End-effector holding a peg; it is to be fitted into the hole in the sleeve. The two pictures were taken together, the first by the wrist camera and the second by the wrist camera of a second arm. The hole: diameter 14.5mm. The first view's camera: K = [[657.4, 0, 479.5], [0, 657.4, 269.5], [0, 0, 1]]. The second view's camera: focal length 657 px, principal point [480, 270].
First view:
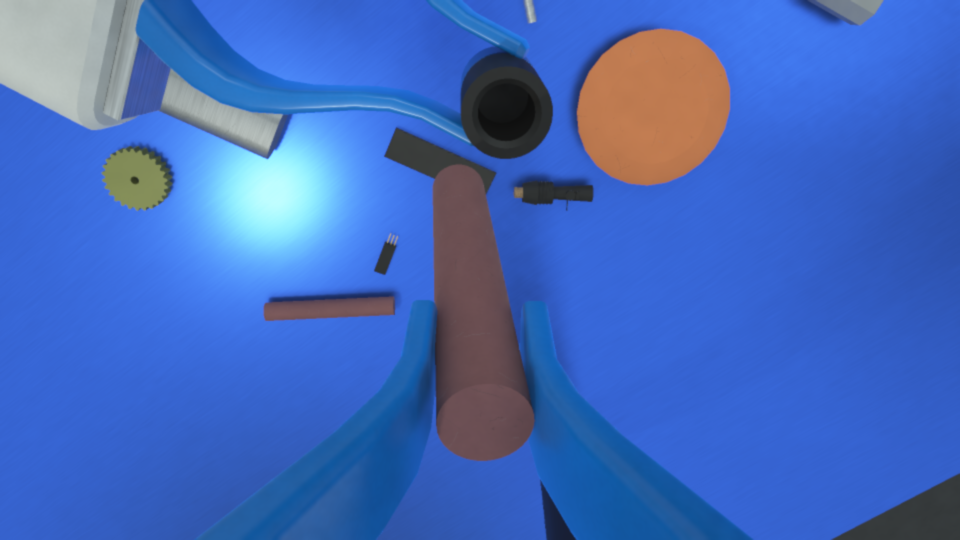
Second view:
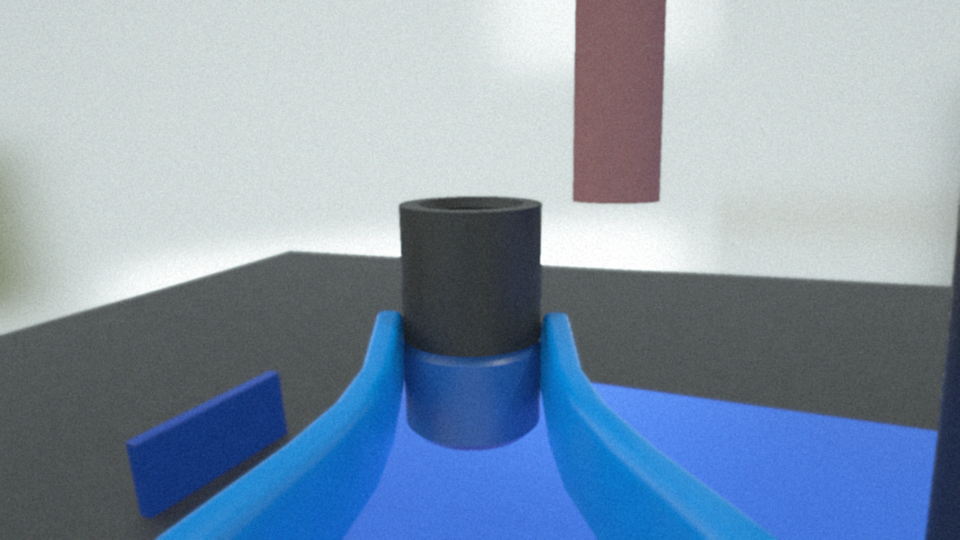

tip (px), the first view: [458, 189]
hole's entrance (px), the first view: [506, 114]
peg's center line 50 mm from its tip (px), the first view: [468, 279]
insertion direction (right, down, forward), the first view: [-0.03, -0.44, 0.90]
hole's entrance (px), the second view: [470, 203]
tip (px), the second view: [615, 200]
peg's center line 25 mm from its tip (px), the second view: [619, 34]
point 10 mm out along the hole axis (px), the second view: [469, 139]
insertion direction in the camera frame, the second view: [0.01, 0.98, 0.21]
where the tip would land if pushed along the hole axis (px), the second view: [615, 203]
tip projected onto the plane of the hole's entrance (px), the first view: [458, 188]
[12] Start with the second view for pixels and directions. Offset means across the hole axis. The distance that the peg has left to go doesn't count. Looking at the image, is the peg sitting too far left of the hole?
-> No
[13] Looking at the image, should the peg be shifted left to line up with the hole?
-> Yes
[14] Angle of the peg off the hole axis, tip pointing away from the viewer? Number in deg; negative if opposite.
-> -3
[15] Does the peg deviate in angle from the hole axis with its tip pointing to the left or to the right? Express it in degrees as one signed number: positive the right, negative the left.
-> 0
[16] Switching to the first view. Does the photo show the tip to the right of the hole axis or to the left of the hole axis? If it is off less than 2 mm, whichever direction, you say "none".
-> left
